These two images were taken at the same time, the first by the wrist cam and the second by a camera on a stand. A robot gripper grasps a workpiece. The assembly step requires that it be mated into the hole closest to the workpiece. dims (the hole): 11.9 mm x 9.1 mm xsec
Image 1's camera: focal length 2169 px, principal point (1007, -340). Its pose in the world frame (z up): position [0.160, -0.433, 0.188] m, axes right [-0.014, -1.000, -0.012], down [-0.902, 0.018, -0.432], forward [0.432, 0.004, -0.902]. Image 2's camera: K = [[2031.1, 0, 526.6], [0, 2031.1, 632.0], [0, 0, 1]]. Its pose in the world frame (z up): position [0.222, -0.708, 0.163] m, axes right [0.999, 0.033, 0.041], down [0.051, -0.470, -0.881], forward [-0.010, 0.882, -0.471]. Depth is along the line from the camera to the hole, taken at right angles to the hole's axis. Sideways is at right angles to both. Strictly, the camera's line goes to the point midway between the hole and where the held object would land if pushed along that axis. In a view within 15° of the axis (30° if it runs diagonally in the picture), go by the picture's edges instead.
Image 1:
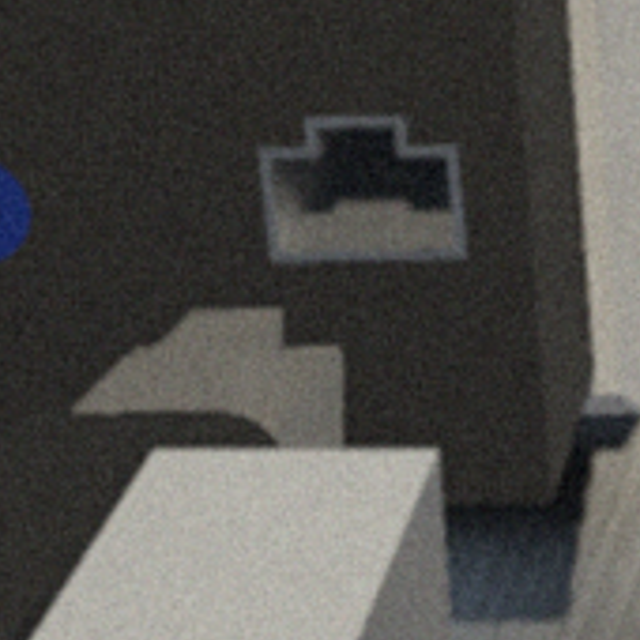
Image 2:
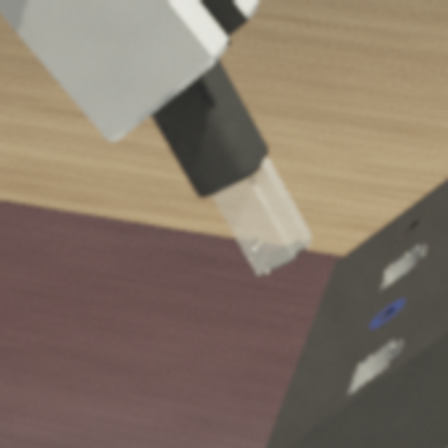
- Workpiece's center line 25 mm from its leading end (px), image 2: (203, 118)
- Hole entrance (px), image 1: (363, 203)
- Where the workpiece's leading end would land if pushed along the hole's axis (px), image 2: (372, 366)
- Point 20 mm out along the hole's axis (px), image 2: (295, 273)
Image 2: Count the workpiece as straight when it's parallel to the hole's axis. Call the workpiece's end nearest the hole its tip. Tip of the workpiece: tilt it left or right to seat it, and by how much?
Right by 10°
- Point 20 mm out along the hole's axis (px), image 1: (264, 368)
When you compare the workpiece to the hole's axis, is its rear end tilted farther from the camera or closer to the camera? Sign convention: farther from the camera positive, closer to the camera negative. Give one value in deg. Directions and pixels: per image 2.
-4
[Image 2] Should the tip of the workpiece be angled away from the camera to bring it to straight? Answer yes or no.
no
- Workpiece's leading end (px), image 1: (241, 403)
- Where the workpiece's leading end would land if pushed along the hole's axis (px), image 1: (361, 203)
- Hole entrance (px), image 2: (372, 366)
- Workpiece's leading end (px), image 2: (281, 256)
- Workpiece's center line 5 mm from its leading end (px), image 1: (210, 439)
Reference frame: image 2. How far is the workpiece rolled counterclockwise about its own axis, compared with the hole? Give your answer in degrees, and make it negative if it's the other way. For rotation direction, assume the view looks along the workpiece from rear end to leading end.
-1
